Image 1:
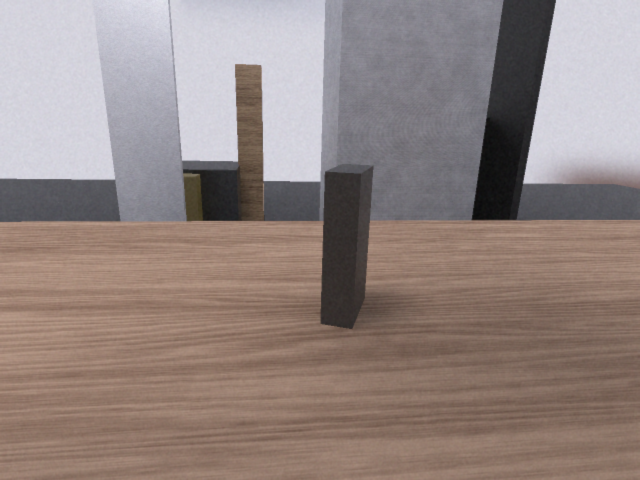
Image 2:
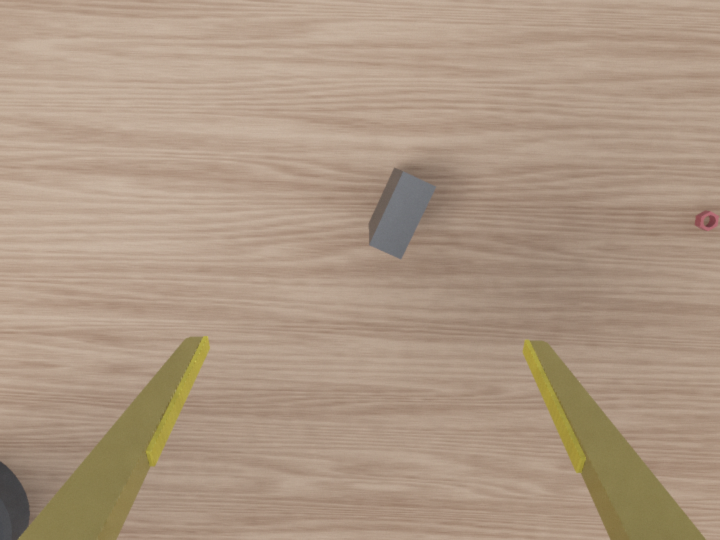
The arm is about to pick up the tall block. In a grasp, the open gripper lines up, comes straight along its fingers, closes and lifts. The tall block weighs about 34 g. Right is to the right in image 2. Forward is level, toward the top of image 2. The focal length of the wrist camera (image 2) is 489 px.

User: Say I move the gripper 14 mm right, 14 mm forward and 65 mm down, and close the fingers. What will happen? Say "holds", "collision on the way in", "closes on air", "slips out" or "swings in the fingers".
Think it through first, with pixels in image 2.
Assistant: Open fingertips: [288, 253] and [510, 255]
Their height above the table: 78 mm
Way in: clear.
Between the pads: nothing. They close 6 mm short of it.
Answer: closes on air
